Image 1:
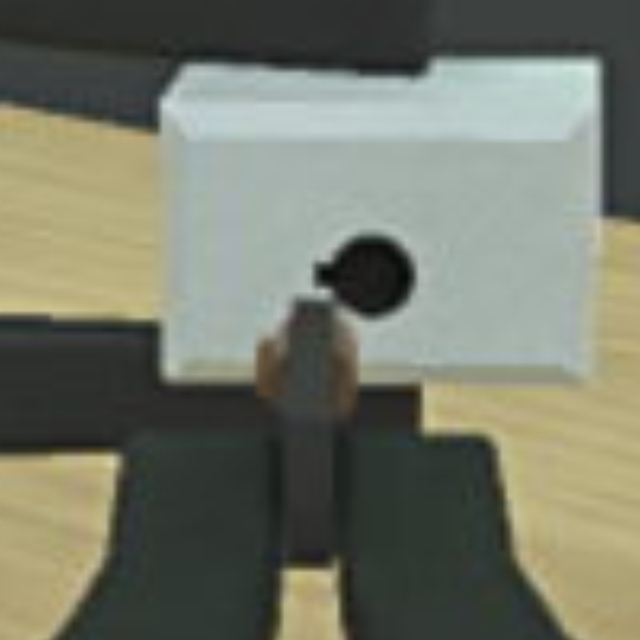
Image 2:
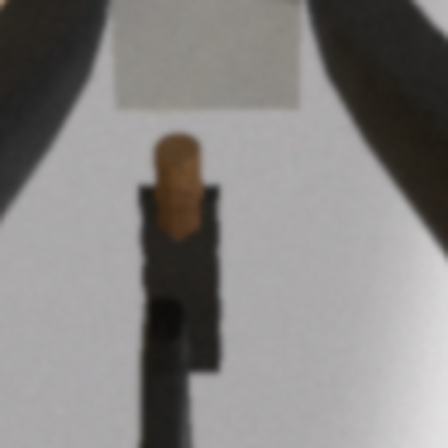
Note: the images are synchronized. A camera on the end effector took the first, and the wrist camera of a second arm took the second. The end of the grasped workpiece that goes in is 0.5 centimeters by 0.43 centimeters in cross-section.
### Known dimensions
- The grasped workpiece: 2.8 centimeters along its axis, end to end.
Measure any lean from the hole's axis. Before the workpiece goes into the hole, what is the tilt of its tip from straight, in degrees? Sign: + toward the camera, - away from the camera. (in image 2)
+4°
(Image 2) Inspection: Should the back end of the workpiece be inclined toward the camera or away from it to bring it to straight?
The back end should be inclined 4° toward the camera.
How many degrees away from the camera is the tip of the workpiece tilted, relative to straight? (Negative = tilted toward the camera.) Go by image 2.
-4°
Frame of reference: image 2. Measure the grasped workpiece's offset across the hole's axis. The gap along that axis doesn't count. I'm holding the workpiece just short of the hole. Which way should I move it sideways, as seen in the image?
Right.
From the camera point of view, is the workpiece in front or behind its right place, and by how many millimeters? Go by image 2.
In front, 2 mm
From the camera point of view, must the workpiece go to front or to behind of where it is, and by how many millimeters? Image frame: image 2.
To behind, 2 mm
